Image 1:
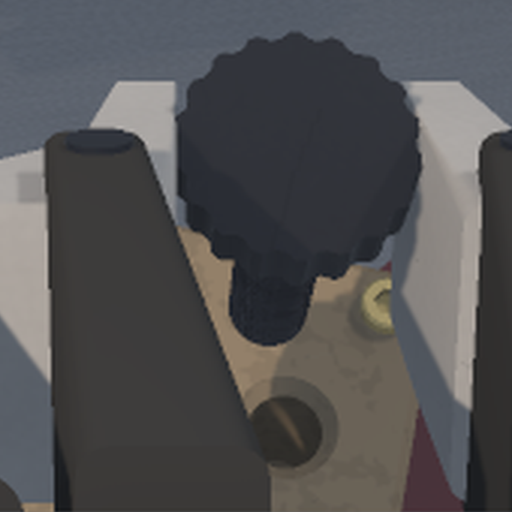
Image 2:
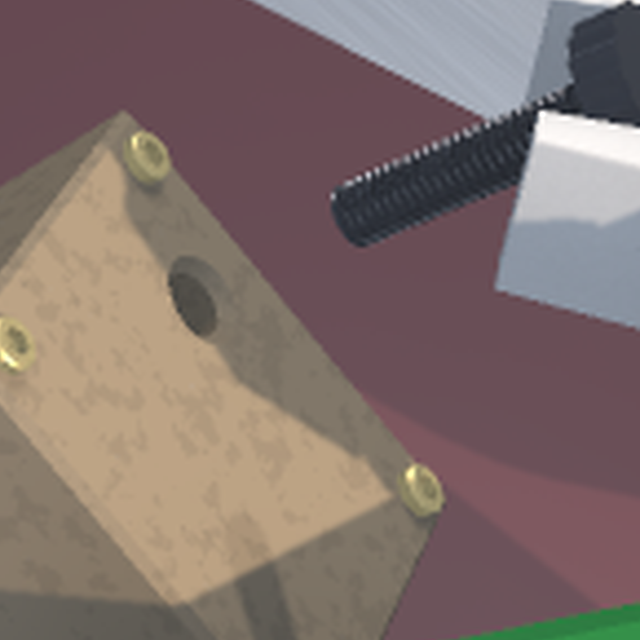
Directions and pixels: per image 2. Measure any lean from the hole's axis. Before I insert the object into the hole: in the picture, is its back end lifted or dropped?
Dropped
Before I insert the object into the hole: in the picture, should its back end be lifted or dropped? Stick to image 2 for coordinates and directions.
Lifted
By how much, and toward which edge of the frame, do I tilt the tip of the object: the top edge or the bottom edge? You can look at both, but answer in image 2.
5° toward the bottom edge
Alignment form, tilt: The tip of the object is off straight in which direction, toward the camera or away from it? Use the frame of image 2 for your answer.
The tip is off straight by 3° toward the camera.
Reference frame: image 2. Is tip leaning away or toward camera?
toward
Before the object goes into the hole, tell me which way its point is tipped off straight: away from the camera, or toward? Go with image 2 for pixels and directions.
Toward
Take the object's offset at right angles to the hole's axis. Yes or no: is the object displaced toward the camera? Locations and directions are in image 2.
Yes
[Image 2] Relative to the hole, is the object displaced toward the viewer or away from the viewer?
Toward the viewer
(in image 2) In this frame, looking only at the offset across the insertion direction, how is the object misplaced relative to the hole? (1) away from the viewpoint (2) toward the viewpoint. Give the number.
2
